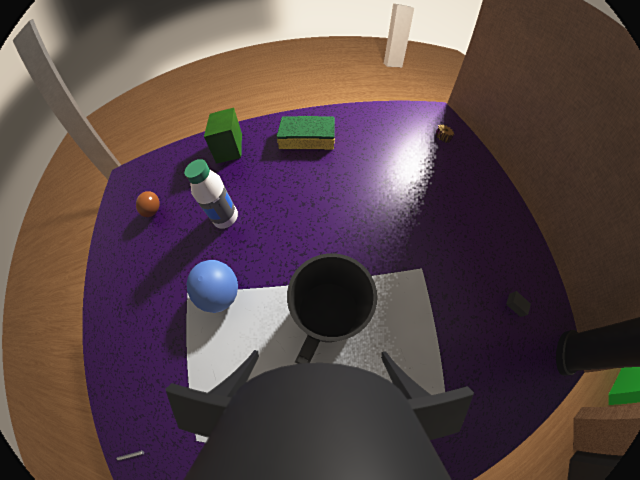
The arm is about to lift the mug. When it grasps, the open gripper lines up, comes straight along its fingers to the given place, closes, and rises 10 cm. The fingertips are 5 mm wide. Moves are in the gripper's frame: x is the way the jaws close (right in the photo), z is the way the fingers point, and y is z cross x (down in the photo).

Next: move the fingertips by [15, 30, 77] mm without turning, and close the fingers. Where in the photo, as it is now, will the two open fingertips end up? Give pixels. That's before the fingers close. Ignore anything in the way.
[296, 345] and [374, 345]

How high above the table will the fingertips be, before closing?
71 mm

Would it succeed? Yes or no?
Yes
